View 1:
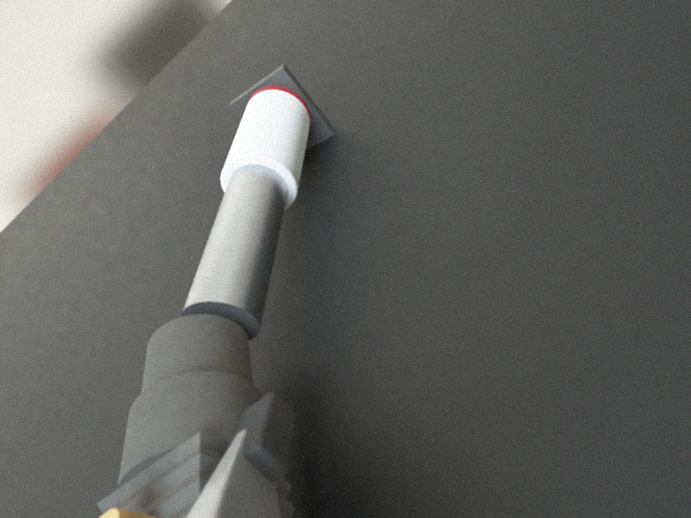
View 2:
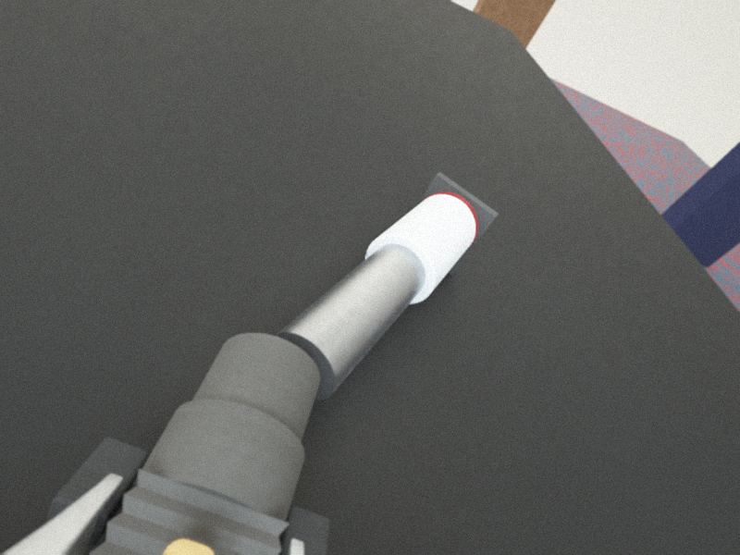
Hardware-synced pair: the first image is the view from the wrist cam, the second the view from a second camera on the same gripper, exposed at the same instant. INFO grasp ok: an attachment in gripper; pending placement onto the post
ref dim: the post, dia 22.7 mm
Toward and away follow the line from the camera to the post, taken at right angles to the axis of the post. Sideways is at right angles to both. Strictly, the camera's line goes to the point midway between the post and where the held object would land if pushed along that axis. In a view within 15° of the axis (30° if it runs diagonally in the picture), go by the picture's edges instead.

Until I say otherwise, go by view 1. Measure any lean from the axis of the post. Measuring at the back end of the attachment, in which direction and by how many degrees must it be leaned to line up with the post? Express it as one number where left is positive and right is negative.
+12°
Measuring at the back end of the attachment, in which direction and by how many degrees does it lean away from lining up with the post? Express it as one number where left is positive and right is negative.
-12°
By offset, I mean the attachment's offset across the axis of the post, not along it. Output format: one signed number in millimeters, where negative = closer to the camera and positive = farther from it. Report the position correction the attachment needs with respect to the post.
-3.9
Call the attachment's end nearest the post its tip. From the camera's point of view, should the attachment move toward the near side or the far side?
Toward the near side.
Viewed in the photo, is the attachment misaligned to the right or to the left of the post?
Left
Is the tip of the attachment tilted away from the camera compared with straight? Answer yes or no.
yes
